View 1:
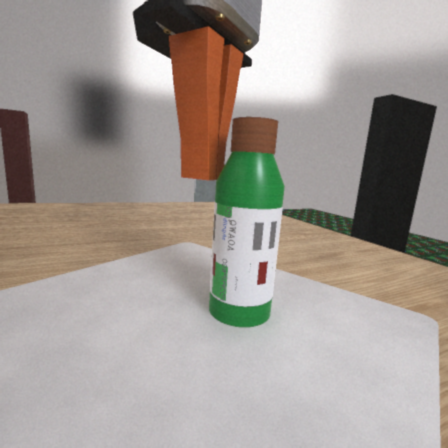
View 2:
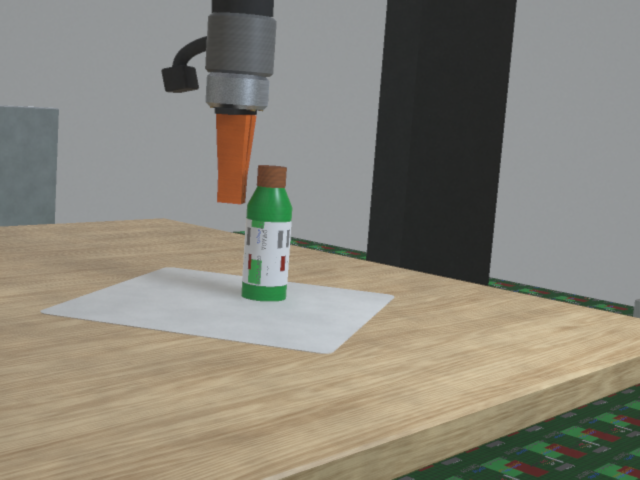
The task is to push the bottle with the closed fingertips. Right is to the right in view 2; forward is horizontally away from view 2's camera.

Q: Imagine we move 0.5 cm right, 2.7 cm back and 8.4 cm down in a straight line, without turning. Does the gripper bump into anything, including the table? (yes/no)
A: yes
